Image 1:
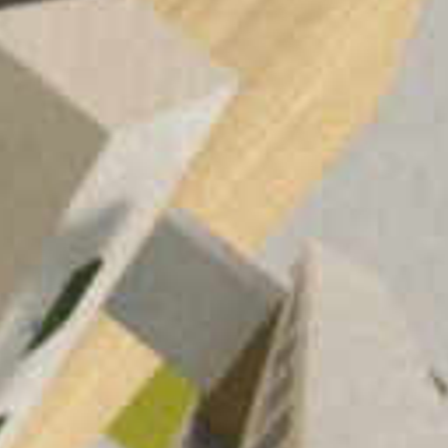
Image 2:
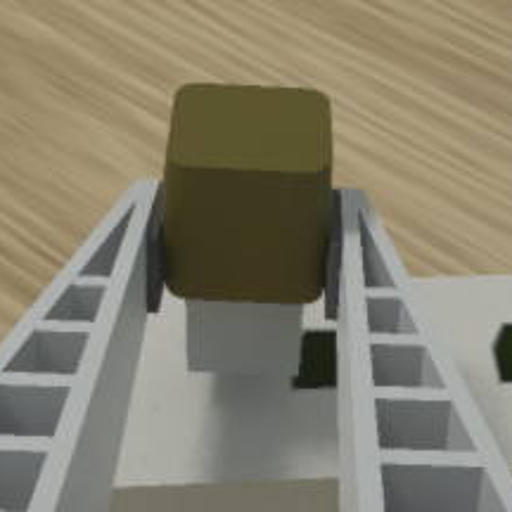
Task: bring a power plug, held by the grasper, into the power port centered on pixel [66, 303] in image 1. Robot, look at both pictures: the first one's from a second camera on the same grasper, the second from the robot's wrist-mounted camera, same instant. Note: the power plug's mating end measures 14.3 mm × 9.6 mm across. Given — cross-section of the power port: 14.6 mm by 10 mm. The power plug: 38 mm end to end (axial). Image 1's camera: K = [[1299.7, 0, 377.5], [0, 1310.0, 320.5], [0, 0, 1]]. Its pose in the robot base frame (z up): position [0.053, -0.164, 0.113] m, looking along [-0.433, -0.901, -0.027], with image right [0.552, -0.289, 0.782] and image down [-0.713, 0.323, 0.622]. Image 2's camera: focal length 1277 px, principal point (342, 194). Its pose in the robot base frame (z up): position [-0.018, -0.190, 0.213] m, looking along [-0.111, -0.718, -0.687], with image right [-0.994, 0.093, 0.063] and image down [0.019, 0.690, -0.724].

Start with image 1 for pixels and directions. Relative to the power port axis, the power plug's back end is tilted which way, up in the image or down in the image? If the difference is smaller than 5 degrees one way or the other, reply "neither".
neither
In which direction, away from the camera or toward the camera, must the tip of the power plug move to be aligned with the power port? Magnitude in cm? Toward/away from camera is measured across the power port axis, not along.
Away, 0.87 cm
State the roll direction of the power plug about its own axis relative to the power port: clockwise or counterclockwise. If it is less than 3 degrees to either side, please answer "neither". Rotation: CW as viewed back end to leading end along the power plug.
Clockwise
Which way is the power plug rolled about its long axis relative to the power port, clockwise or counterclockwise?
Clockwise
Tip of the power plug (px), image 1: (146, 253)
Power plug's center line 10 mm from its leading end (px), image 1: (212, 306)
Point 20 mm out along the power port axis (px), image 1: (191, 404)
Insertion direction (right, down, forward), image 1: [-0.78, -0.62, 0.03]
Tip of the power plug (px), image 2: (244, 345)
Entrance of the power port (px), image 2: (344, 358)
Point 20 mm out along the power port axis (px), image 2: (354, 257)
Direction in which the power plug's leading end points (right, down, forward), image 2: [-0.07, 0.72, 0.69]
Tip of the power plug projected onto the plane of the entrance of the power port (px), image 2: (244, 372)
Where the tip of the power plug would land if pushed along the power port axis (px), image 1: (111, 224)
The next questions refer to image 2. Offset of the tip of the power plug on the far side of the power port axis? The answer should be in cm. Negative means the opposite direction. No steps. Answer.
-0.33
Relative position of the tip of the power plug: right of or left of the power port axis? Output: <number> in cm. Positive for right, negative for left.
-1.34
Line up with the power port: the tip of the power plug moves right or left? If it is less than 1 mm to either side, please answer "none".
Right
